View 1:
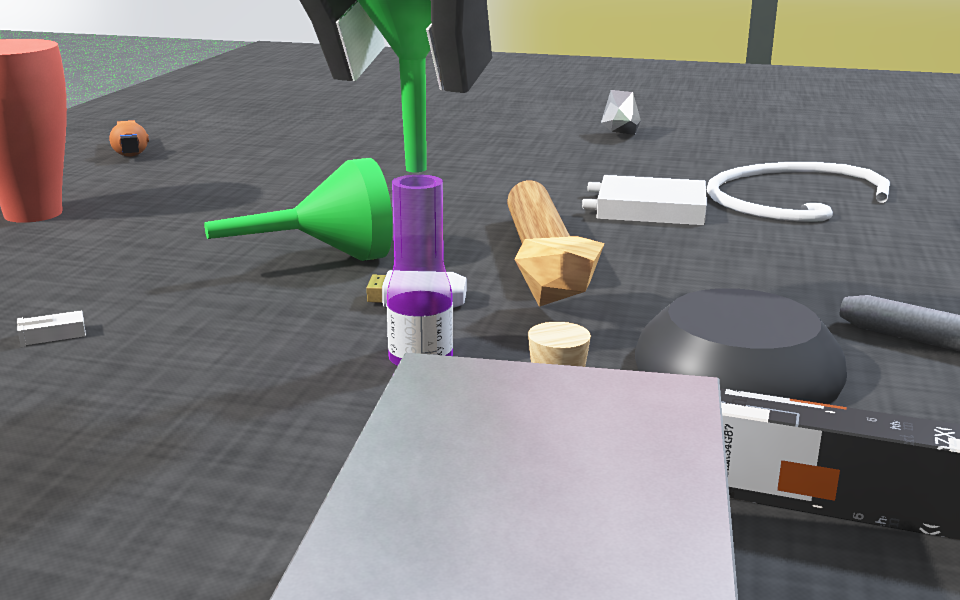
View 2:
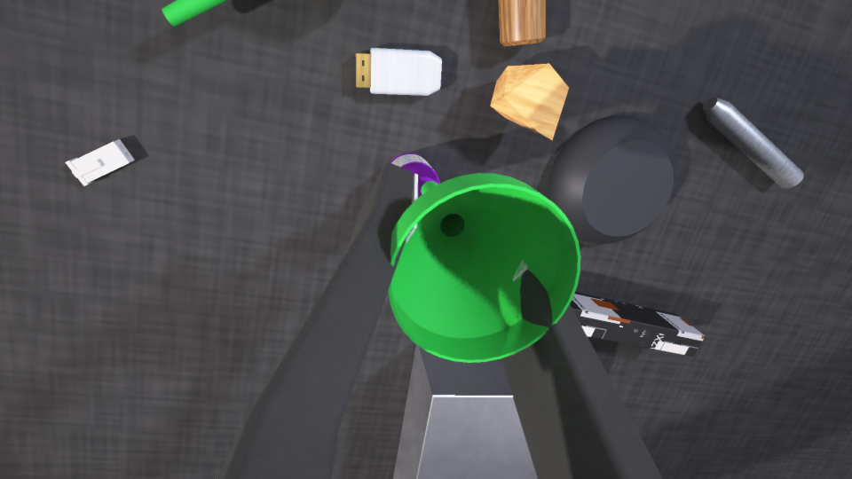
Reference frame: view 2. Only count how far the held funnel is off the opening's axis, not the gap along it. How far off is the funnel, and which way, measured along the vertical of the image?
11.5 mm toward the top

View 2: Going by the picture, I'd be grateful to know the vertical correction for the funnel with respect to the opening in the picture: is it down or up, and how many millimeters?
Down, 11.5 mm

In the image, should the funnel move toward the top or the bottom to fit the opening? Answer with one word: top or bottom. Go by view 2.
bottom

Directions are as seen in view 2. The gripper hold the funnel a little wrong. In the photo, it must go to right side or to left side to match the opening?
Right side

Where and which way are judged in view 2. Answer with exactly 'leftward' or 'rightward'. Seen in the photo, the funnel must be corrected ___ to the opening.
rightward

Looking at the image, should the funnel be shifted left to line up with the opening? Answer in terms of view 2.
No
